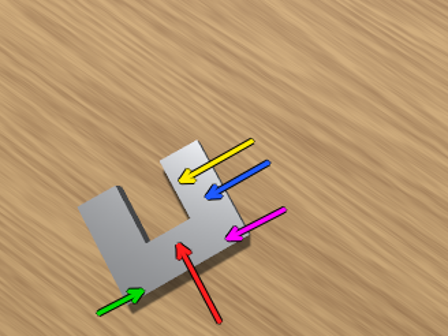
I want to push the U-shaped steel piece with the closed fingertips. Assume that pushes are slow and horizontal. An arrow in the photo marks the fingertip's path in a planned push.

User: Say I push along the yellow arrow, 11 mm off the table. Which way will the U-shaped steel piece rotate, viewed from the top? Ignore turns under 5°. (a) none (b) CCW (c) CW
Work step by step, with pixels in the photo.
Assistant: The push goes from (251, 141) to (181, 180).
In the photo, it goes mostly left.
The center of mass is at (168, 225).
The push's line passes above the center of mass.
Pushing left, above the center of mass, turns it counterclockwise.
Answer: b
